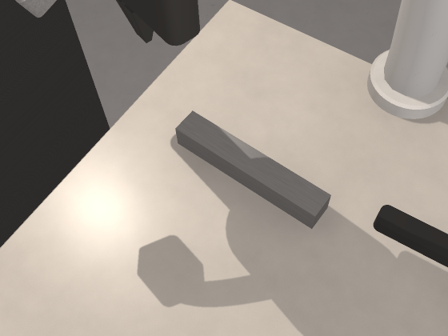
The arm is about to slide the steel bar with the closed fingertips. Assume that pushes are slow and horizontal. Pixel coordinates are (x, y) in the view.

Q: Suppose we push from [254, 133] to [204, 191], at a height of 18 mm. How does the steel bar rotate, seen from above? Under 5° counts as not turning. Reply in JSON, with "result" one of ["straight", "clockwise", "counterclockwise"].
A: {"result": "counterclockwise"}
